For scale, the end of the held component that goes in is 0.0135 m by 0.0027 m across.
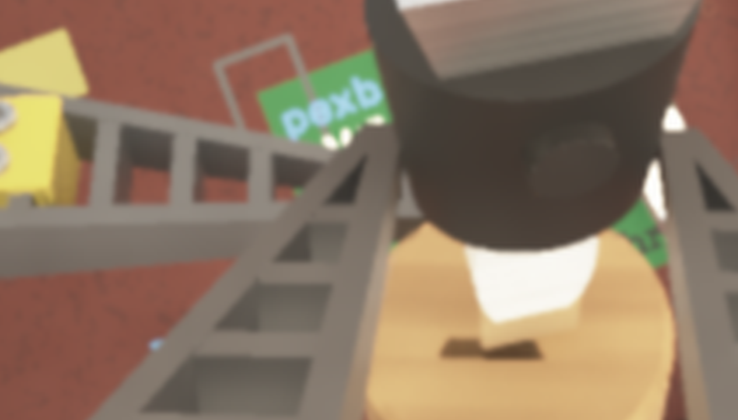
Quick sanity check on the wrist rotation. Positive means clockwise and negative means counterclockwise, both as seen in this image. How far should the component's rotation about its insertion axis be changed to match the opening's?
16.3°
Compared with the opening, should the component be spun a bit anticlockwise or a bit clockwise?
clockwise
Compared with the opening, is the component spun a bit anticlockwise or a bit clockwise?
anticlockwise
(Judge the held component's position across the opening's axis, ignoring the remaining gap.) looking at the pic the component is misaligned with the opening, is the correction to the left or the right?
to the left
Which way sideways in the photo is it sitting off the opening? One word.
right
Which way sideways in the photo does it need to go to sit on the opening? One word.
left
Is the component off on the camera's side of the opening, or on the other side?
the other side
